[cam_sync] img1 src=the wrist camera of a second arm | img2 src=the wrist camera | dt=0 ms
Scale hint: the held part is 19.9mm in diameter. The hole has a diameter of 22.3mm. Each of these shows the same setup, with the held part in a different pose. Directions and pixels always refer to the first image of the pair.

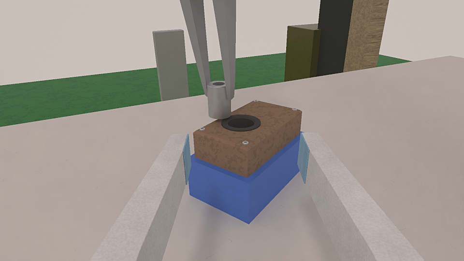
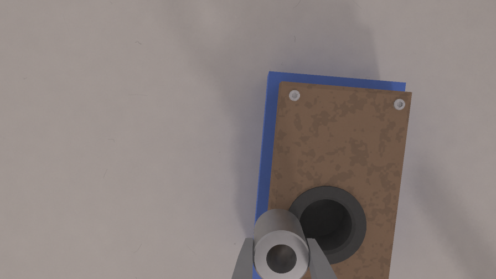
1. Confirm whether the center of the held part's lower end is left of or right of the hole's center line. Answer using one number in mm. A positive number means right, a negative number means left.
-18.1
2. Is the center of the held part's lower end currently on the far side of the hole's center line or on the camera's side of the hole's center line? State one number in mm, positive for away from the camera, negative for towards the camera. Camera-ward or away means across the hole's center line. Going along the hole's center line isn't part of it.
9.4
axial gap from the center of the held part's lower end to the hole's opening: 3.2 mm

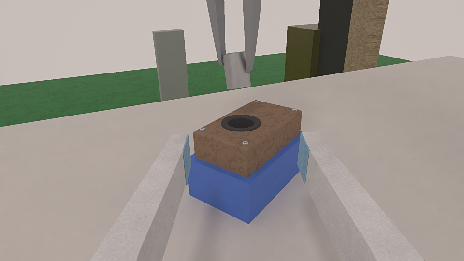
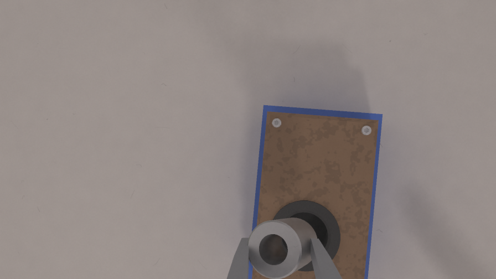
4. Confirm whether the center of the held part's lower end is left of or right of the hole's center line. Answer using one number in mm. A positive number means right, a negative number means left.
-1.4
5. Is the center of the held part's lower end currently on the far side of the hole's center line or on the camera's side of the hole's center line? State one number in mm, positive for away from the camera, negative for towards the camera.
5.0
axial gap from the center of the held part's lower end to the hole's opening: 29.2 mm

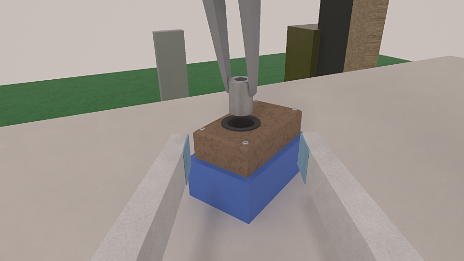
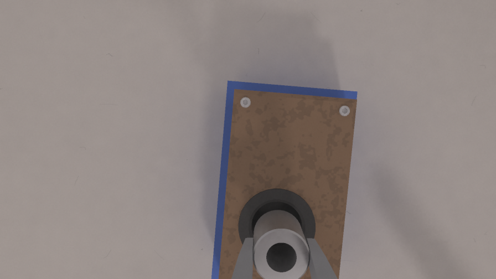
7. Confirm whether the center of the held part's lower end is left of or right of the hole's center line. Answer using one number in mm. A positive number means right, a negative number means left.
0.0
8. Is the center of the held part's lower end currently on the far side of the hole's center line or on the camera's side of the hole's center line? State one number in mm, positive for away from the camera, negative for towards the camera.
0.0
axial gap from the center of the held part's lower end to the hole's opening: 9.5 mm
